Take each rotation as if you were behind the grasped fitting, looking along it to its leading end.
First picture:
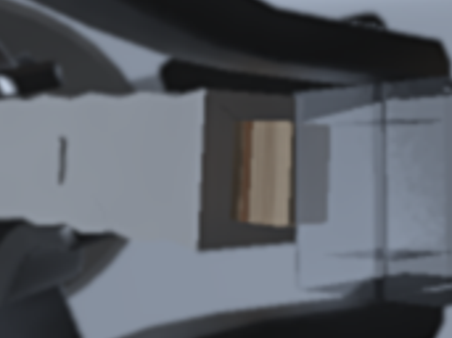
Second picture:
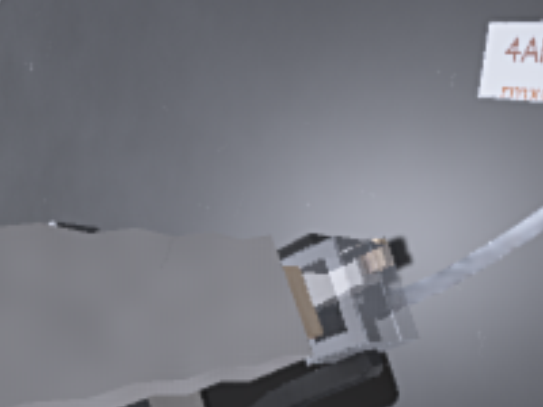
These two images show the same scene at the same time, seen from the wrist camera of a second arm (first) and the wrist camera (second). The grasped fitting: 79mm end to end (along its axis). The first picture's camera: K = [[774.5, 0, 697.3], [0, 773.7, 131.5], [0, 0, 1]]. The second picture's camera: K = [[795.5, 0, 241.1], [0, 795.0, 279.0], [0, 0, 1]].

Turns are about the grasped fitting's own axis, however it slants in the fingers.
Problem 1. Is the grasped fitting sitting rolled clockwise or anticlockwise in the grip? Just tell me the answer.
anticlockwise
